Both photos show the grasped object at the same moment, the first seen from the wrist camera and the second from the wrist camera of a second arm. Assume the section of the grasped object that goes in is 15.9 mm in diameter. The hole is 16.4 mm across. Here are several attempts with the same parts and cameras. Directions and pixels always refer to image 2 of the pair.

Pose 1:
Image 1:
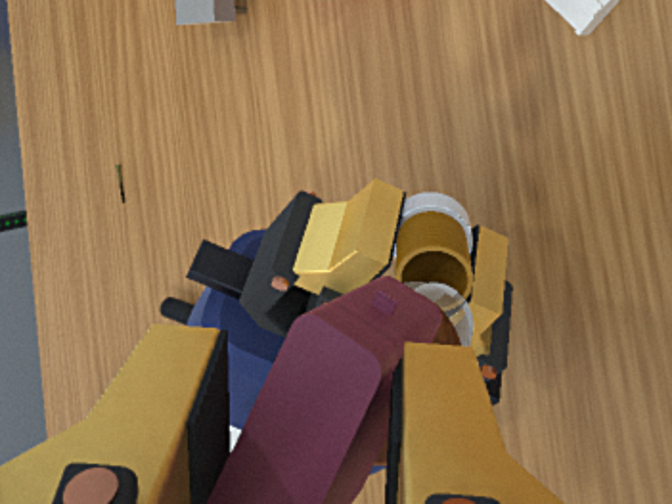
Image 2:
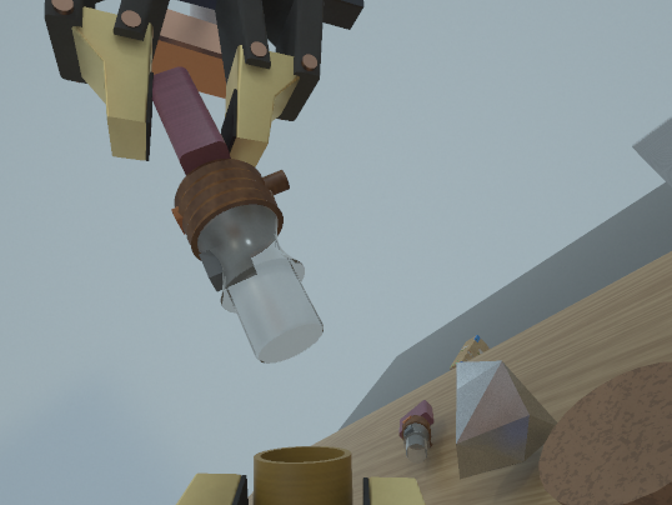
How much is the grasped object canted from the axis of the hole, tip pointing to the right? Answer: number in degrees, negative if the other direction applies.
24
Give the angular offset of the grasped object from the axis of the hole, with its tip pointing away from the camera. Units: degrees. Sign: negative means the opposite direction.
-20
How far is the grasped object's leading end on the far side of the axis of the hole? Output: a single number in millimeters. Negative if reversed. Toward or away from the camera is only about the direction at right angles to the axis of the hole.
4
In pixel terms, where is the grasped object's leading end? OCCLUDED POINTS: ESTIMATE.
[291, 344]
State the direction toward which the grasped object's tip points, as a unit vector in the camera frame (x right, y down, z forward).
[0.45, 0.77, -0.46]

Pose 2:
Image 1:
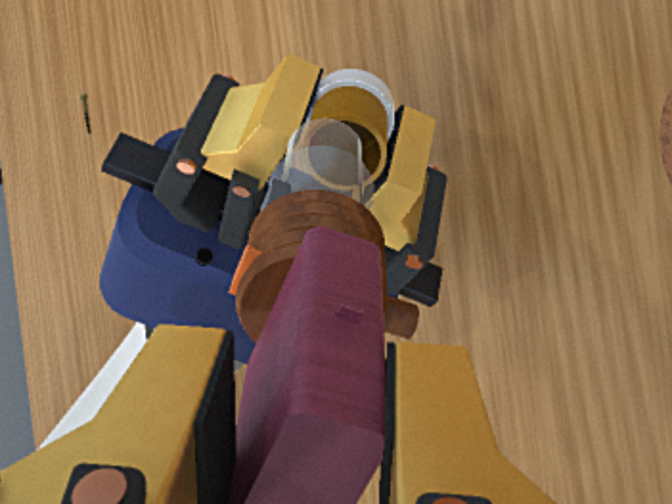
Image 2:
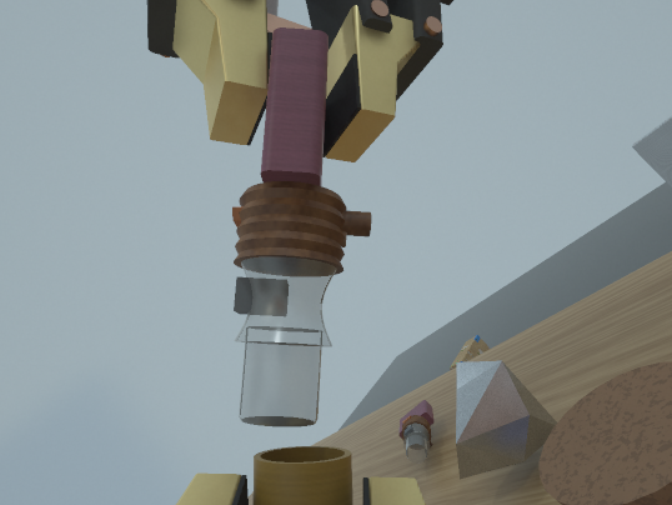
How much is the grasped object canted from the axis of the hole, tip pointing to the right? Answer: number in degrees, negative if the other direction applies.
-4
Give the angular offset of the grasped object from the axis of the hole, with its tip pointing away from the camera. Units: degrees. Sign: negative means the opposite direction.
2
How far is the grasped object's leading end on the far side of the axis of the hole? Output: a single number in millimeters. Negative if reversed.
3
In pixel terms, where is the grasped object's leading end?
[278, 421]
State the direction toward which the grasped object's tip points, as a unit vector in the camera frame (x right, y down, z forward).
[-0.05, 0.98, -0.19]

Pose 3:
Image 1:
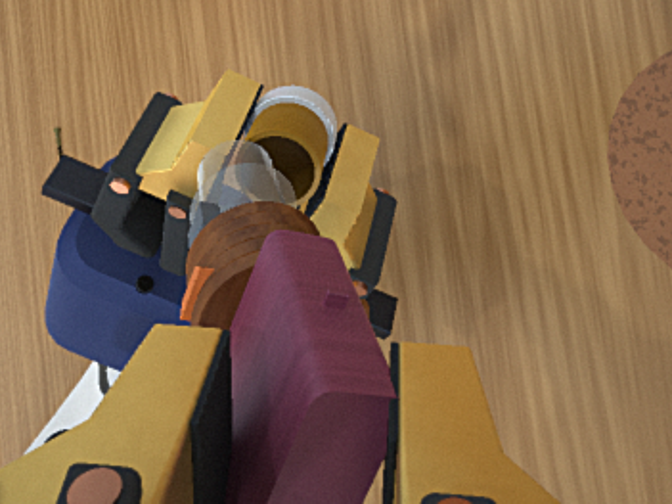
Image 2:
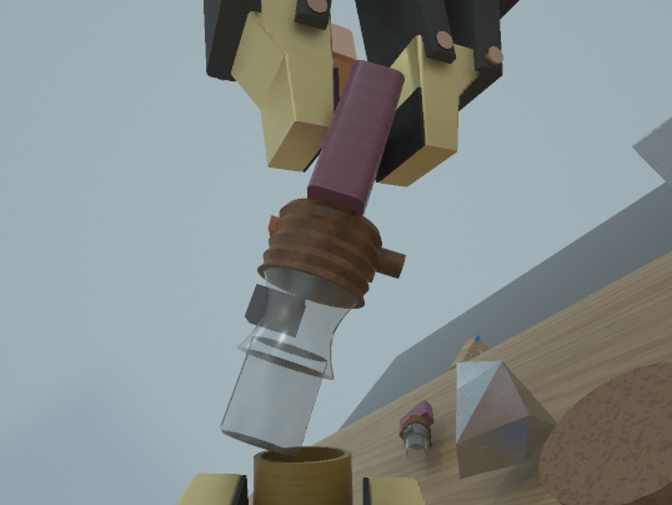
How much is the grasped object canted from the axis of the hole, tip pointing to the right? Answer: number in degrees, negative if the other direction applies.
-19
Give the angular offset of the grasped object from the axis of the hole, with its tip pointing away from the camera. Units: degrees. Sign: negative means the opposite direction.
-3
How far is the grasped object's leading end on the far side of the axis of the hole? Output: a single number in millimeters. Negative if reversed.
-2
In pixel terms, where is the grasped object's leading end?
[258, 442]
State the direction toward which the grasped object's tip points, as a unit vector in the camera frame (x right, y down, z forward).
[-0.30, 0.91, -0.30]
